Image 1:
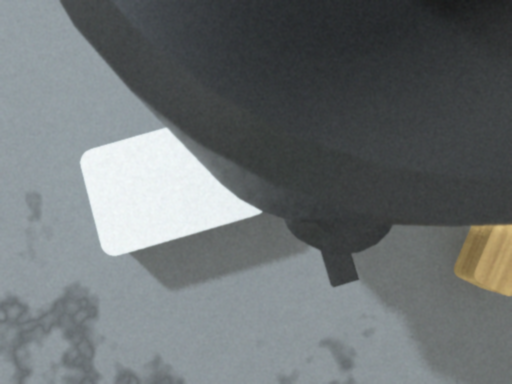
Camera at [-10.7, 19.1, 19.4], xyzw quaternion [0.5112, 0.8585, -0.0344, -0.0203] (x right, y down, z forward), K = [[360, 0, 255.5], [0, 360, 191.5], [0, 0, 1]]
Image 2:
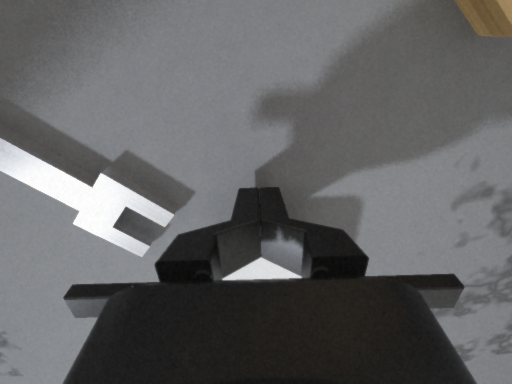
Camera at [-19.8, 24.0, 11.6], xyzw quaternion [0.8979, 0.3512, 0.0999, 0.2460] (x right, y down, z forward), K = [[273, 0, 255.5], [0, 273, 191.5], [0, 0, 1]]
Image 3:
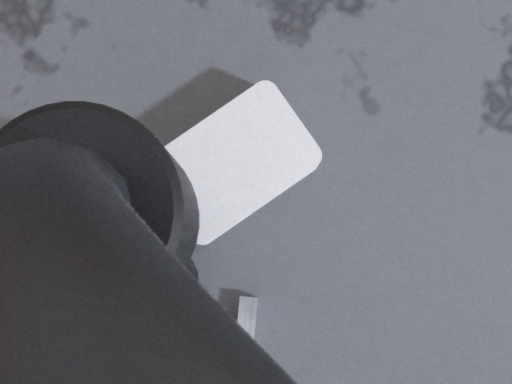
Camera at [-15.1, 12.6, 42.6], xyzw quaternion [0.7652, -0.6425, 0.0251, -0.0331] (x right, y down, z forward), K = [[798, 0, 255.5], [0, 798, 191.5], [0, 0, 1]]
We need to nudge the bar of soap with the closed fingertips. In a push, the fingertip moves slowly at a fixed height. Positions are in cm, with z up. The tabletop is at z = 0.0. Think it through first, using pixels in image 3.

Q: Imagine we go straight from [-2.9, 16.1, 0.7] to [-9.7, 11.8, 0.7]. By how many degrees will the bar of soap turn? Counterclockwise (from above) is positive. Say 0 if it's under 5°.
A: Center of mass: [233, 164]
Path: [233, 22] to [291, 160]
Looking along the push, its line passes 2.9 cm left of the center of mass.
Pushing on the left turns it clockwise.
Answer: -48
